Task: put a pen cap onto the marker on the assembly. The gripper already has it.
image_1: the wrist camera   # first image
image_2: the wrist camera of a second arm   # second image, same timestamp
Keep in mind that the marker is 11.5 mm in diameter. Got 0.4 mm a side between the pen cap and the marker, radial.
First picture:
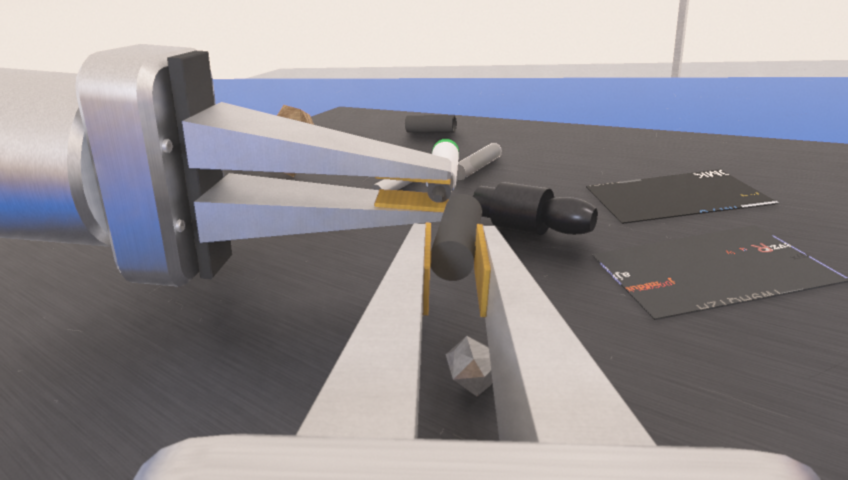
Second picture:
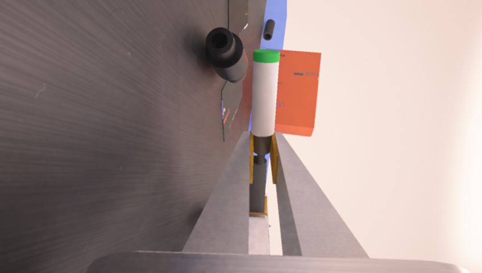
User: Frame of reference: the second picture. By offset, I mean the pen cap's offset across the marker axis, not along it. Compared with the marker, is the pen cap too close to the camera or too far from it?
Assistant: Too far
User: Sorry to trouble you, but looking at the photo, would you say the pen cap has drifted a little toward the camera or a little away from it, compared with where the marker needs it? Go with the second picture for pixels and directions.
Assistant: away
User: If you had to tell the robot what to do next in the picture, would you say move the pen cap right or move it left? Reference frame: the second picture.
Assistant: I'd say move it right.
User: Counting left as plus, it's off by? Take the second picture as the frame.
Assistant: 3.5 mm
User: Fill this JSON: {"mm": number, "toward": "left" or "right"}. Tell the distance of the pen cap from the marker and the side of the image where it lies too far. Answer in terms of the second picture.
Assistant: {"mm": 3.5, "toward": "left"}
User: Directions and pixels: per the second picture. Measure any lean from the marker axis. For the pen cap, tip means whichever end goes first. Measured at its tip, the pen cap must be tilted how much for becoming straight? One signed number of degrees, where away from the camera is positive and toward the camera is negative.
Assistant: -4°
